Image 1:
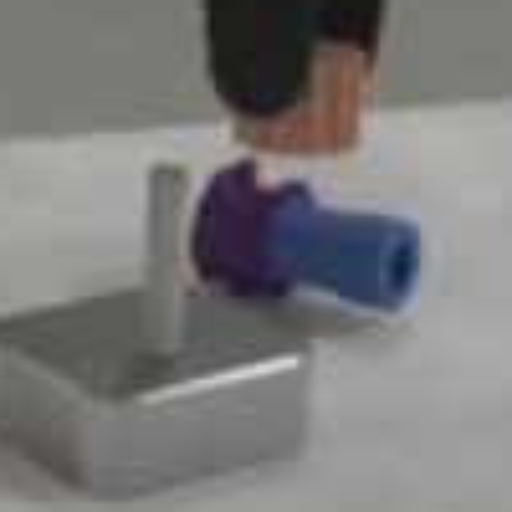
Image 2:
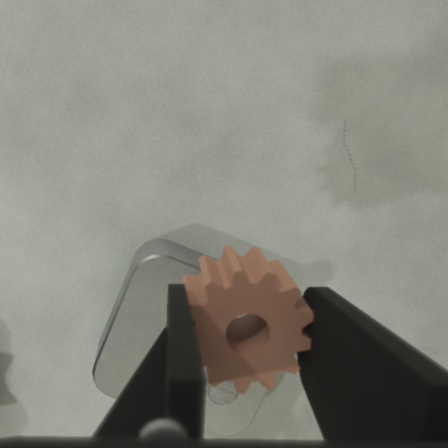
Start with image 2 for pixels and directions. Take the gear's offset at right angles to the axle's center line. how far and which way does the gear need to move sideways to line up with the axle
8.9 mm left
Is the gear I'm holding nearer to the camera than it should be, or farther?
It's nearer than it should be.
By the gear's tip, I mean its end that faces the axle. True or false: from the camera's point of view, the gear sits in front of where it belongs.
True
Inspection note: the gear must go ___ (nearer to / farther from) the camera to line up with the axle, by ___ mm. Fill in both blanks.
Farther from, 28.5 mm
